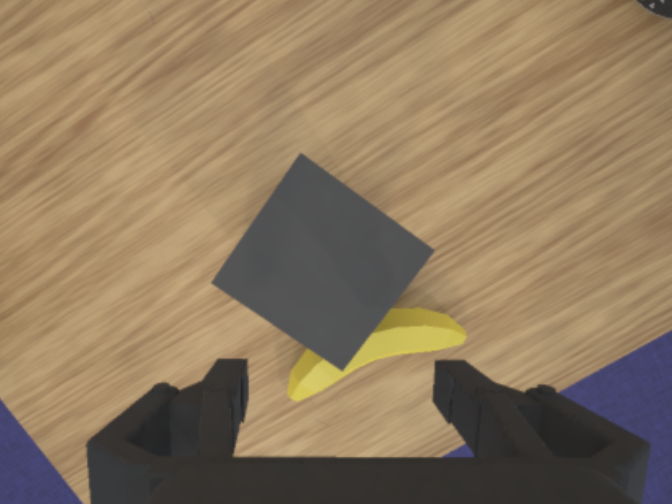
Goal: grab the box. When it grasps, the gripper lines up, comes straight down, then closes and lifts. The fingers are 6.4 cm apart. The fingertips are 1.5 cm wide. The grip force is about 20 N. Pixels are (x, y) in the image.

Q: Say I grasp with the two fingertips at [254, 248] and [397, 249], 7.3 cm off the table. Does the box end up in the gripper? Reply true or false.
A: false
